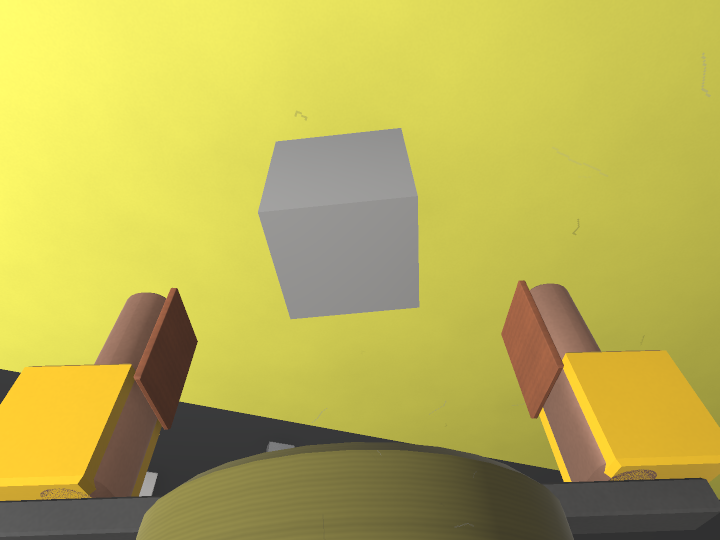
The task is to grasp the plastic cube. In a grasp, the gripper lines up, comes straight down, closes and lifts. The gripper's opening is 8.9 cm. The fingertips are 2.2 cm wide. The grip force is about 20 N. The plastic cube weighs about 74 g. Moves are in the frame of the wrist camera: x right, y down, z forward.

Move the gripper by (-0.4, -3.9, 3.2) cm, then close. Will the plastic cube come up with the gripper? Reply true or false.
true

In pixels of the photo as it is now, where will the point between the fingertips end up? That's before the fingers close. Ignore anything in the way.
(340, 193)
